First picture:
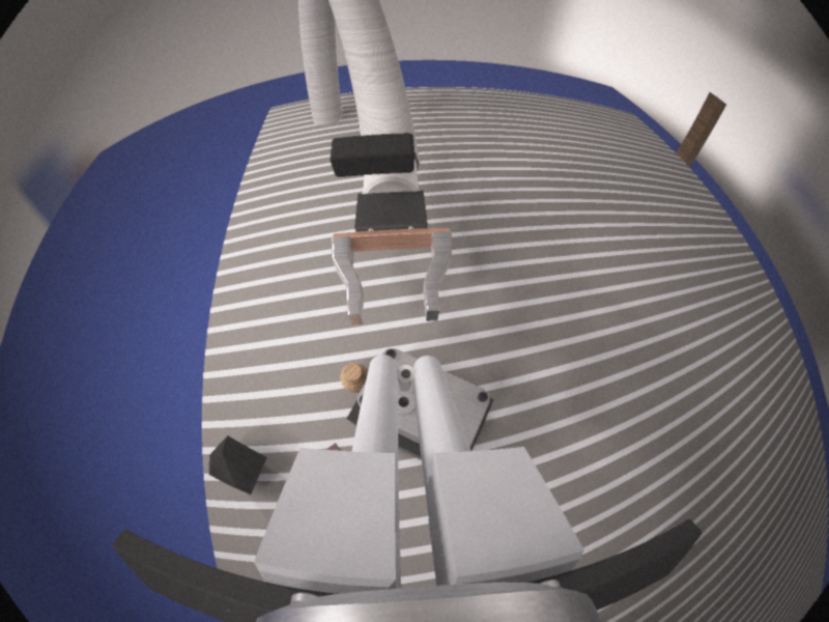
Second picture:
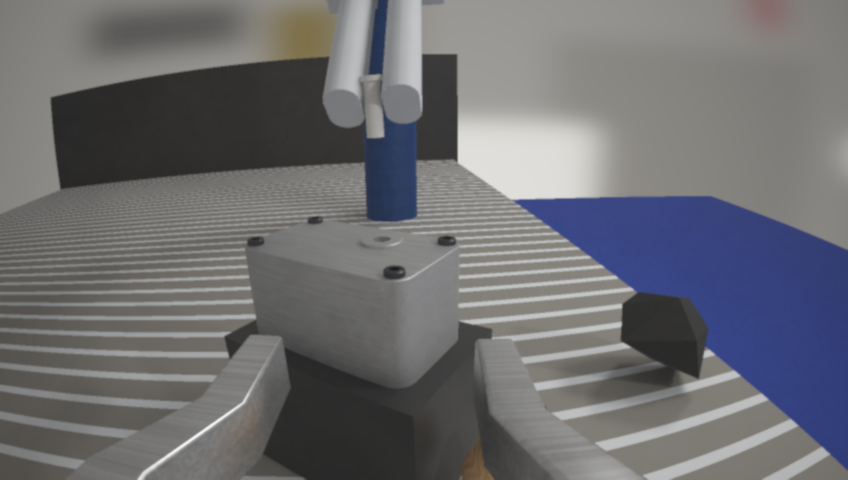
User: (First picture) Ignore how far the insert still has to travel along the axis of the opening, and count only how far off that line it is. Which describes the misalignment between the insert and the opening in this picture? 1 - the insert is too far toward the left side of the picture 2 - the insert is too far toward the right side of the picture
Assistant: 2

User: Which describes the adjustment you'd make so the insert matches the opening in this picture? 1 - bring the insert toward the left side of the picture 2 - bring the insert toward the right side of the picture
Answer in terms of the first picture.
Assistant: 1

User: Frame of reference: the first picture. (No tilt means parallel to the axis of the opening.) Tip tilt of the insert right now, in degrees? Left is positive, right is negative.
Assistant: +2.3°
